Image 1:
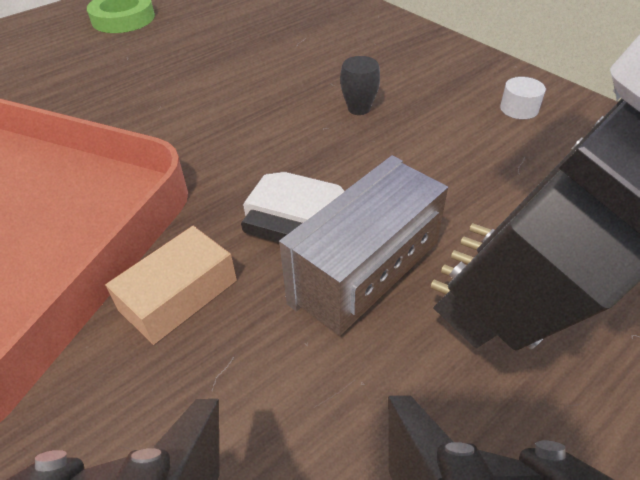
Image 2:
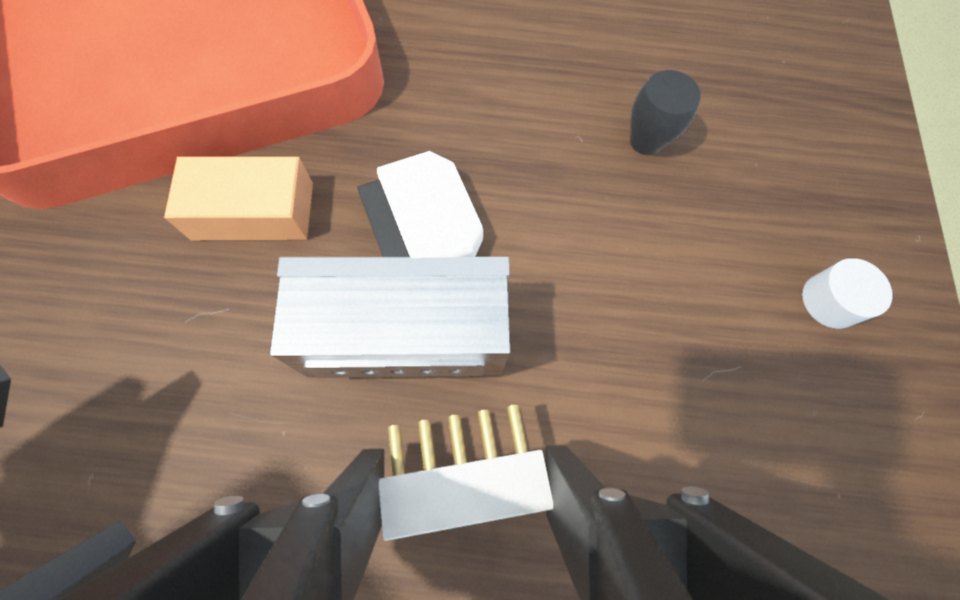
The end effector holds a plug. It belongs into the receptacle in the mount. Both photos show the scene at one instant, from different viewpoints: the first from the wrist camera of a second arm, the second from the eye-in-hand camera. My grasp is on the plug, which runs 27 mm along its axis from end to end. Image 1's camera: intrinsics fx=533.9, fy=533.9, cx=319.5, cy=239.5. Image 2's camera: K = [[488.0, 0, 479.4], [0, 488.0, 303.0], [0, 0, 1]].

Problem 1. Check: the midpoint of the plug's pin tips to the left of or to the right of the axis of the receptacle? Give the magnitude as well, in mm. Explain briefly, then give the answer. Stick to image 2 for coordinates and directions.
Leading end at (454, 416), receptacle at (398, 371)
Gap along the axis ≈ 12.3 mm
Pushed straight in, it lands at (454, 370)
Its miss has a component of 56.0 px to the right
Scale that way ≈ 3.66 px/mm
Offset = 56.0 / 3.66 = 15.3 mm
Answer: Right, 15.3 mm

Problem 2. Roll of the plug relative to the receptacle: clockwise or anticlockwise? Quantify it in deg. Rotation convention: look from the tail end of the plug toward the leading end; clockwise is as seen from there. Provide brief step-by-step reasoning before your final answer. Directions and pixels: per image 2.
Across its leading end, its midline runs from (388, 427) to (518, 405)
Matched to the receptacle, that would run from (388, 427) to (518, 405)
So it's rolled about 0°
Answer: 0°

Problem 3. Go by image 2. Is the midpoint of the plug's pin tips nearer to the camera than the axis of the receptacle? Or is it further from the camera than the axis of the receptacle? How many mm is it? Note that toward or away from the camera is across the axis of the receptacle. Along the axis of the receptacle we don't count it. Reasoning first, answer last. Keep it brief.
Image 2: leading end at (454, 416), receptacle at (398, 371)
Image 1: leading end at (452, 254), receptacle at (398, 262)
Let g be the gap along the axis, d the offset away from image 2's camera, and s the offset to the right in image 2
s ≈ 15.3 mm
In image 2 it looks 11.5 mm out along the axis: 0.98 g + 0.19 d - 0.01 s = 11.5
In image 1 it looks -12.7 mm across the axis (down is positive): 0.66 d - 0.75 s = -12.7
Solving: g = 12.3 mm, d = -1.9 mm
Answer: Nearer, 1.9 mm

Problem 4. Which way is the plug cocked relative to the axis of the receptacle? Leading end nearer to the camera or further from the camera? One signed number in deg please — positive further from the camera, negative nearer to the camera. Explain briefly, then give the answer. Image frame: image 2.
If it were straight, the plug would be seen about 84° from end-on
It's seen about 80° from end-on
Its tail end leans 84 - 80 = 4° nearer to the camera, so its leading end points further from the camera
Answer: 4
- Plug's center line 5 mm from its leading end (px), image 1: (466, 259)
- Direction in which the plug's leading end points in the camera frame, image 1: [-0.82, -0.35, 0.45]
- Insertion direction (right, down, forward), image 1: [-0.73, -0.48, 0.48]
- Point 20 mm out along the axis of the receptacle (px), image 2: (395, 447)
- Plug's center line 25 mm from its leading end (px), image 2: (469, 517)
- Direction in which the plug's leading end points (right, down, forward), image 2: [-0.17, -0.91, 0.38]
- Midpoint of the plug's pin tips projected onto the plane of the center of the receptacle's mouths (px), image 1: (424, 237)
